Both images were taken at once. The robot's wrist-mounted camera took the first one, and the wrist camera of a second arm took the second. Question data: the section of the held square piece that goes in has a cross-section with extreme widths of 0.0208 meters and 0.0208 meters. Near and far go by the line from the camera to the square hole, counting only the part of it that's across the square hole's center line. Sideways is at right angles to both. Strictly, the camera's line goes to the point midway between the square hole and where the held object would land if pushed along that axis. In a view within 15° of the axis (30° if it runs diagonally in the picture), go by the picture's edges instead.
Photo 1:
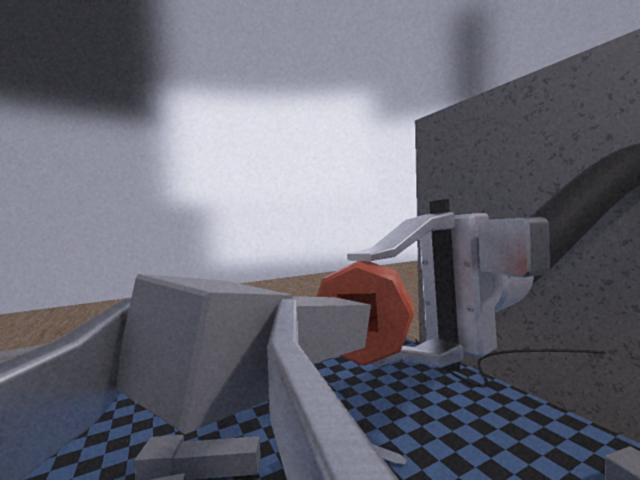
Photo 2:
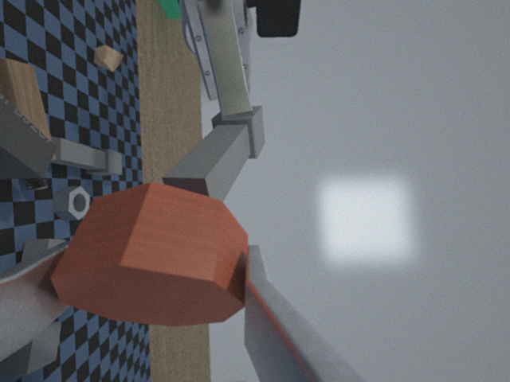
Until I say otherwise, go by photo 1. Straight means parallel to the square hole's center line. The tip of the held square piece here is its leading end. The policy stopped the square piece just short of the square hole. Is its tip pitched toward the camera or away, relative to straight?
Its tip is pitched away from the camera.

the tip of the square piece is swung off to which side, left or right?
right

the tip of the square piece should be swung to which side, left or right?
left

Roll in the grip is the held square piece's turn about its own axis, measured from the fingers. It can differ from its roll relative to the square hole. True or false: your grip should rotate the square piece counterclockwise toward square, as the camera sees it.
True

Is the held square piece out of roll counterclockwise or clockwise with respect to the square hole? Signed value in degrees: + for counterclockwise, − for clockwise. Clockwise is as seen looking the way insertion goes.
-9.6

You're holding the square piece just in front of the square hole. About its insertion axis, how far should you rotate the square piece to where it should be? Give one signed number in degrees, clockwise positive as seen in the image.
-9.6°

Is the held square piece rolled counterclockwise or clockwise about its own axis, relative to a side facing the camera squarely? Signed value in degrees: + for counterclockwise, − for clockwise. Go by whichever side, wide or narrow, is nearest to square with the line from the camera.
-18.1
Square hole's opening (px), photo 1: [357, 312]
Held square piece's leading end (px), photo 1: [349, 321]
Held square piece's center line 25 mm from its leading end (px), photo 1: [324, 324]
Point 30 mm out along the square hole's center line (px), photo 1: [348, 329]
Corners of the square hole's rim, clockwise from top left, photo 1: [337, 294], [375, 293], [378, 332], [339, 332]
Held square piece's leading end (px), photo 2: [188, 197]
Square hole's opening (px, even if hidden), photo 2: [178, 230]
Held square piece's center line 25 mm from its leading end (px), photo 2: [209, 171]
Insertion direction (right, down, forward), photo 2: [-0.01, 0.76, -0.65]
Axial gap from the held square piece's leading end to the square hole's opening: 0.0182 m
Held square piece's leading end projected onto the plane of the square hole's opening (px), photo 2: [180, 232]
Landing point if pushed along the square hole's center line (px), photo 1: [354, 312]

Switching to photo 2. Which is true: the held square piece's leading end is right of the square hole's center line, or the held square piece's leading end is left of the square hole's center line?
Right

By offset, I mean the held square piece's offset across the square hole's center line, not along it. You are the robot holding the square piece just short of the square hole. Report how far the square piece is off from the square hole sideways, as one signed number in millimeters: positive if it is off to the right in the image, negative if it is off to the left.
+1.0 mm
